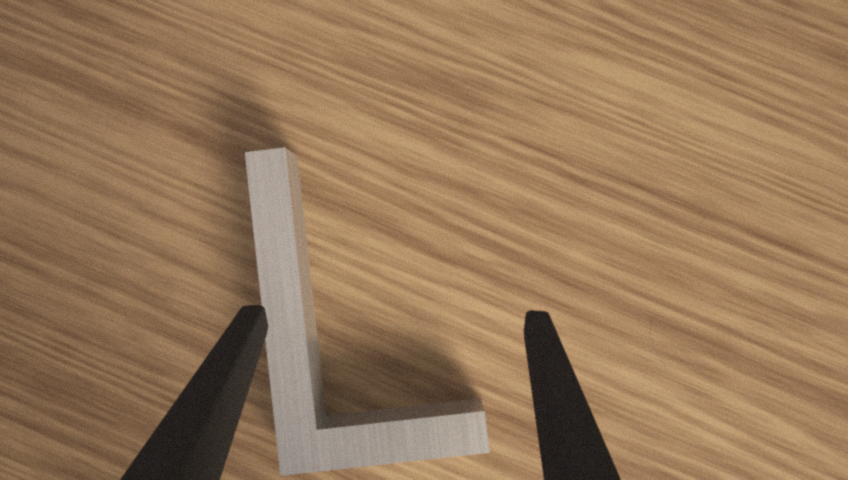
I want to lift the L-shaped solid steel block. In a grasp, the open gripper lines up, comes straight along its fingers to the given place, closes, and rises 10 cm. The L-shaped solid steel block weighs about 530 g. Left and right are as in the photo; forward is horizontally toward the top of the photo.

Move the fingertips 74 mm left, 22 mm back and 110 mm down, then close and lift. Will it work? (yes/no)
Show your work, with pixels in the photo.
Open fingertips: [170, 339] and [310, 342]
Their height above the table: 8 mm
Way in: a finger hits the L-shaped solid steel block at [305, 378].
Answer: no

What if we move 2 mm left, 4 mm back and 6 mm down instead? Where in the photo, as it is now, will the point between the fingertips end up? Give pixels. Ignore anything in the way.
[390, 332]

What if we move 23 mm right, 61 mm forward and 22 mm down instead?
[487, 84]

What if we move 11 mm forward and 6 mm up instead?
[392, 274]

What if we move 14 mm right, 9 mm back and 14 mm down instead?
[451, 350]

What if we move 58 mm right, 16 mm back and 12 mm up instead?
[667, 404]

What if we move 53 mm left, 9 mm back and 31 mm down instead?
[220, 336]

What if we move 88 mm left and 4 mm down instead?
[35, 317]
